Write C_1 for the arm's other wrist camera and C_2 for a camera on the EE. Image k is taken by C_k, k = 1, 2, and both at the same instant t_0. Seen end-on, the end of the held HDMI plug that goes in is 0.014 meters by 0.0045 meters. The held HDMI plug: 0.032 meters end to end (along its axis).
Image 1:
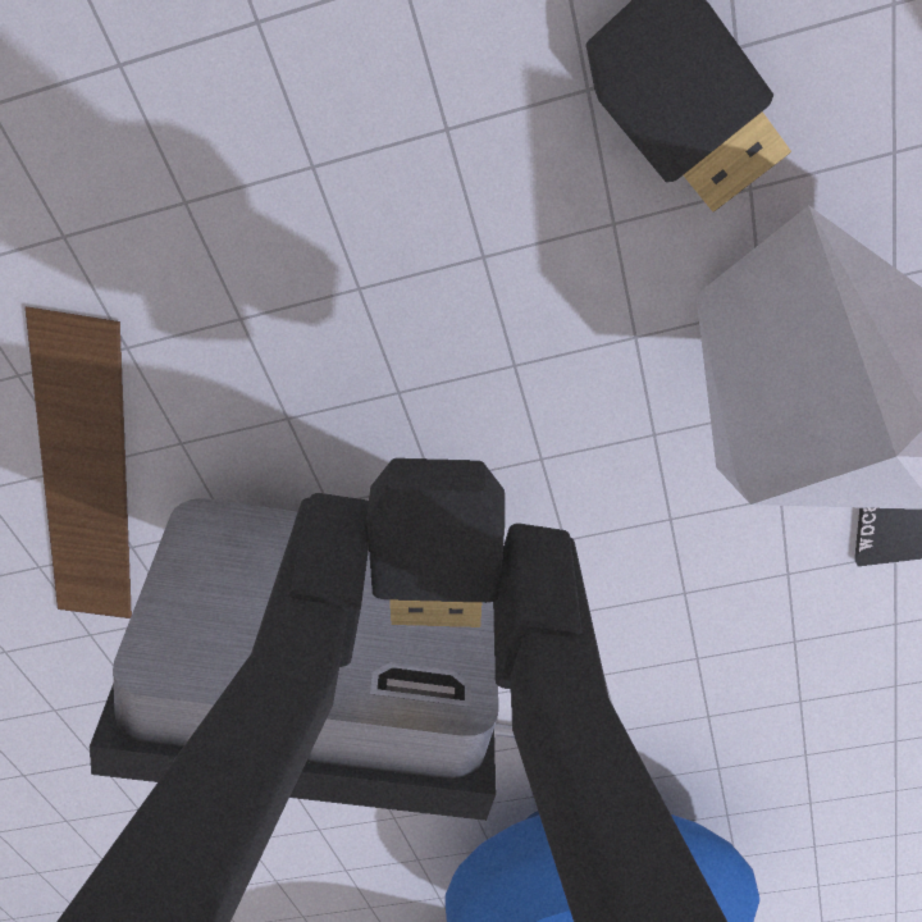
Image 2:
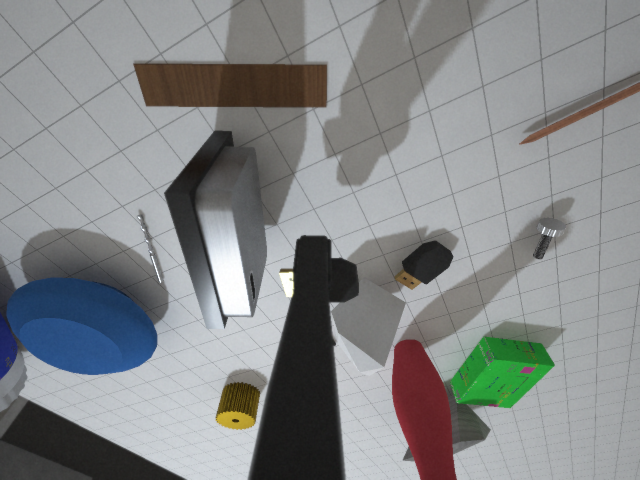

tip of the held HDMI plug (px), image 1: (436, 615)
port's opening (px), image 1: (421, 683)
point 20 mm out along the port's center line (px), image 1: (443, 598)
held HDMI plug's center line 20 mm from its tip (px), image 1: (436, 532)
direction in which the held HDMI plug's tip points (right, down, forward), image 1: [-0.02, 0.71, 0.70]
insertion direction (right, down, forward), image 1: [-0.19, 0.78, 0.60]
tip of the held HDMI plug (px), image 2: (283, 281)
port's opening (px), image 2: (252, 286)
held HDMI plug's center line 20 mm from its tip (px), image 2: (329, 280)
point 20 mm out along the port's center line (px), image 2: (299, 286)
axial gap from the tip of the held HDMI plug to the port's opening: 12.9 mm
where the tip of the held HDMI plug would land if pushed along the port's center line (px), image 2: (254, 281)
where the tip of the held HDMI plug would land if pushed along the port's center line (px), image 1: (422, 668)
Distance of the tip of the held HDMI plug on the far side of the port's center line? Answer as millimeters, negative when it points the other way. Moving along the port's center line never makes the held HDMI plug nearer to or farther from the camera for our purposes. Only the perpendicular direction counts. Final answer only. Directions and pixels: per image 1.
3.2
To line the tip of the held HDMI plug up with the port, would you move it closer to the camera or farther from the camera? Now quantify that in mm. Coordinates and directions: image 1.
3.2 mm closer
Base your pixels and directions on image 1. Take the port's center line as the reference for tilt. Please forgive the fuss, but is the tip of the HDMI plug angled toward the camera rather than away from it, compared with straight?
No
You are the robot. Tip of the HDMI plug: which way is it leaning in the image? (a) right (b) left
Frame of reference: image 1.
a
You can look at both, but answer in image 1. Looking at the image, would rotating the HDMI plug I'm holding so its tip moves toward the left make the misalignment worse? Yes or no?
No
